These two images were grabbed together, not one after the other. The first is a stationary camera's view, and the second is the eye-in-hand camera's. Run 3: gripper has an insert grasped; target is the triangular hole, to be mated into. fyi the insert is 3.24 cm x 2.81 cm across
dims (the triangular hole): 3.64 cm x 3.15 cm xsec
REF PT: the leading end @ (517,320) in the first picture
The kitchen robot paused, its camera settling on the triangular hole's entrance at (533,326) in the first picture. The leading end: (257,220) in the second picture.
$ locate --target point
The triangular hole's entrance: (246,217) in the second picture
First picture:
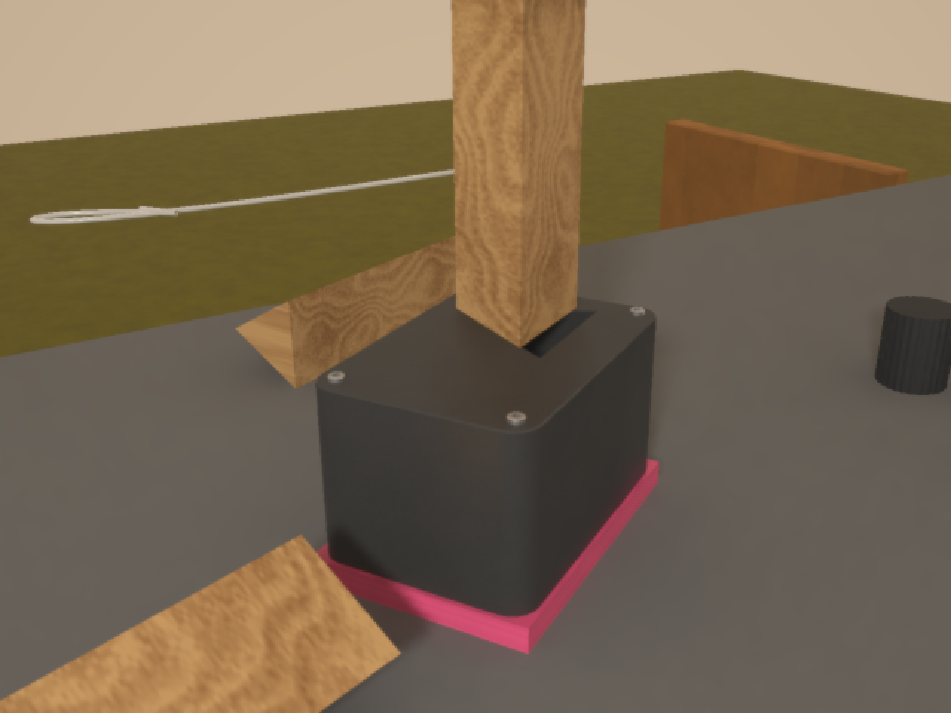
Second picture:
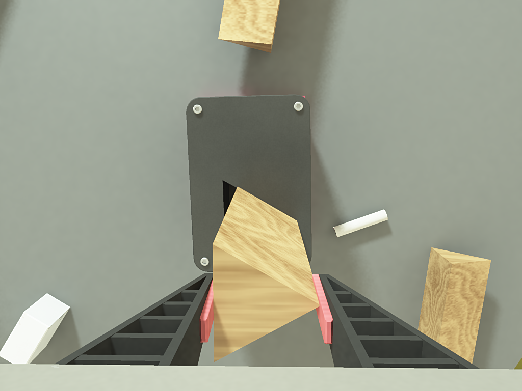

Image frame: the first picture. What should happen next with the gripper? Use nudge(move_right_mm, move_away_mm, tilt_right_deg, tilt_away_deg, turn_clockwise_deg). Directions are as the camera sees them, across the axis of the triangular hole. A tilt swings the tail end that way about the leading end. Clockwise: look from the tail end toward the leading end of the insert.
nudge(4.1, -3.6, 0, 0, -2)
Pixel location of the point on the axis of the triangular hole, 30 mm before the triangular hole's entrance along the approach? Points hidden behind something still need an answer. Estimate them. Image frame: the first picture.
(534,213)
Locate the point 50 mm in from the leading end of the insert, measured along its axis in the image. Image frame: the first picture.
(519,128)
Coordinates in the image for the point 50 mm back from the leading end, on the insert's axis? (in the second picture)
(254,249)
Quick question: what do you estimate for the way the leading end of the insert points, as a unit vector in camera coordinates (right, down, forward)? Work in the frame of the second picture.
[0.01, -0.16, 0.99]
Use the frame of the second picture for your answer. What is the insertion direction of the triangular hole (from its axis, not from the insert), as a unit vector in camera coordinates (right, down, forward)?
[0.01, -0.16, 0.99]
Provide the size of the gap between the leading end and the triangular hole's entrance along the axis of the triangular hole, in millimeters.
0.2 mm
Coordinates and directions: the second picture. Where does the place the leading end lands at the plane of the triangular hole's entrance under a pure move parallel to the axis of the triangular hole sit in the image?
(257,220)
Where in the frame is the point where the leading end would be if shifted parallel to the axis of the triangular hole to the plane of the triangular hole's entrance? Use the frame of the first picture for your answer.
(517,321)
